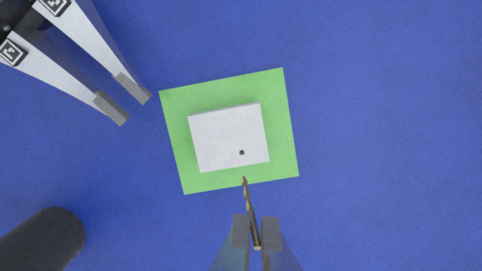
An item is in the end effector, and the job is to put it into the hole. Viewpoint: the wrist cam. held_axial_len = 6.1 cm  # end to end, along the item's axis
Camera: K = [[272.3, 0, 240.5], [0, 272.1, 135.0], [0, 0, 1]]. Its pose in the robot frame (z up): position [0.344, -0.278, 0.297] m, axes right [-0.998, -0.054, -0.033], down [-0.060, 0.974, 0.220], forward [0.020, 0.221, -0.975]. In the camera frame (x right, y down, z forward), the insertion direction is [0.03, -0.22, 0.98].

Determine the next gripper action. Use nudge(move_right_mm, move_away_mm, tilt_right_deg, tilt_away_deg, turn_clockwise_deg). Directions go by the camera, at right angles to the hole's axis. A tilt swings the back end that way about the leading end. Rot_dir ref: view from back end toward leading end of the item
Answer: nudge(-3.7, 0.5, -11, -21, 0)
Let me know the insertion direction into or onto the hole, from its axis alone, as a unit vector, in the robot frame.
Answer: [0.00, 0.00, -1.00]
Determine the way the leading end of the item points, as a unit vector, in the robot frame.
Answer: [0.18, -0.36, -0.92]
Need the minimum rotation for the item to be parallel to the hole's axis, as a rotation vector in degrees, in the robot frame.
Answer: [21, 11, 0]
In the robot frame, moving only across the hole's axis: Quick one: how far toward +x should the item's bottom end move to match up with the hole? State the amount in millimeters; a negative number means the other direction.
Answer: 3.7
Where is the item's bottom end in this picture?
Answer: (243, 177)
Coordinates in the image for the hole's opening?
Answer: (241, 152)
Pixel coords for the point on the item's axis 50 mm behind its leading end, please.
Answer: (254, 232)
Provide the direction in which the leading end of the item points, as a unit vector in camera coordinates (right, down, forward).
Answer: [-0.13, -0.56, 0.82]
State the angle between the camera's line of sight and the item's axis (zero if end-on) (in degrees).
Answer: 44°
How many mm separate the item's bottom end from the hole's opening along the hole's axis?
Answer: Can't tell exactly from this far: about 49 to 79 mm. A closer look would help.
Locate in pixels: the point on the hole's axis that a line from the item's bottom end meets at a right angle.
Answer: (239, 178)
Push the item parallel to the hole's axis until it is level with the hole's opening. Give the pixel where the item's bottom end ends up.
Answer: (245, 152)
